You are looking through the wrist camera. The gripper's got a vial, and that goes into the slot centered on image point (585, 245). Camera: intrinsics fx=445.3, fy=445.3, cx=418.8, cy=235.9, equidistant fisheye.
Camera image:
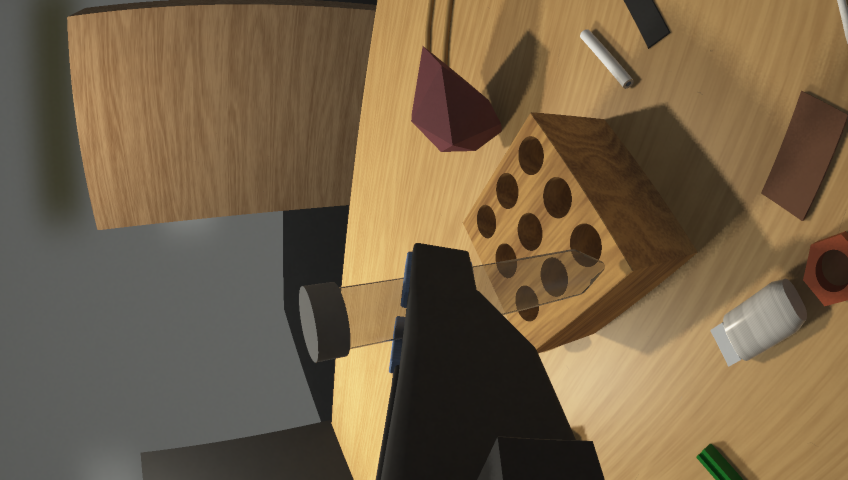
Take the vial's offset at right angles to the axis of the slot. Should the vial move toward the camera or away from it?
away
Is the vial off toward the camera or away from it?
toward
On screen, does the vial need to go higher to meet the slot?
Yes
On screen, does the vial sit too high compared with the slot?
No
